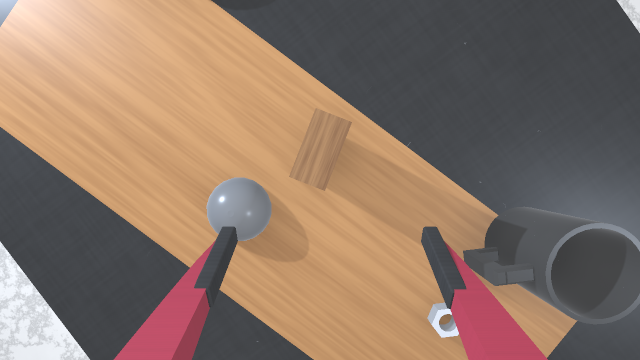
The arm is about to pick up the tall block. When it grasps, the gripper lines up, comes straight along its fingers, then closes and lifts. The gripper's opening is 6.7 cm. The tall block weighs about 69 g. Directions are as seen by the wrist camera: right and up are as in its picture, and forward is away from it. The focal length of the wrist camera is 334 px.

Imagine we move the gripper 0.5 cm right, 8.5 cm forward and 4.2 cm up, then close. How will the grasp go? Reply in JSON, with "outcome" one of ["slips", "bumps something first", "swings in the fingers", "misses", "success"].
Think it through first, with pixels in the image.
Open fingertips: (278, 144) and (387, 143)
Their height above the table: 10.5 cm
Way in: clear.
The fingers overlap it by 0.1 cm from their tips.
They meet a corner or a slope.
That's too steep for friction to hold.
Answer: {"outcome": "slips"}

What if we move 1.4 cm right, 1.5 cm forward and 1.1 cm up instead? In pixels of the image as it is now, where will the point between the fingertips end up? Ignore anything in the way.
(361, 201)

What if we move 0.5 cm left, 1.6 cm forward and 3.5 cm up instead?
(316, 141)

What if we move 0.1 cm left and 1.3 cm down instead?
(326, 268)

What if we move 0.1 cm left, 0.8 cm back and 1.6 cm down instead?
(326, 285)
